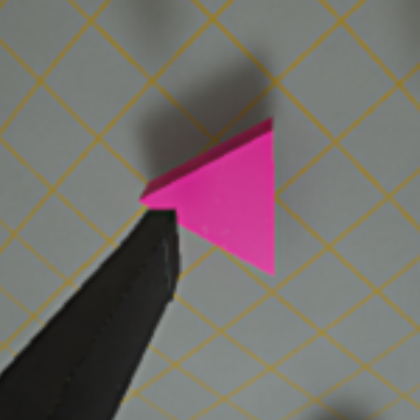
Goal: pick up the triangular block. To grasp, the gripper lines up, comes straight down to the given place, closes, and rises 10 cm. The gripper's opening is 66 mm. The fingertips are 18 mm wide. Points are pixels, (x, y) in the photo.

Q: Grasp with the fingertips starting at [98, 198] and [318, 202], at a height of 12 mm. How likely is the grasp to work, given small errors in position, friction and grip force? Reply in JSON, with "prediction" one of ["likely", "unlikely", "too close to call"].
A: {"prediction": "too close to call"}
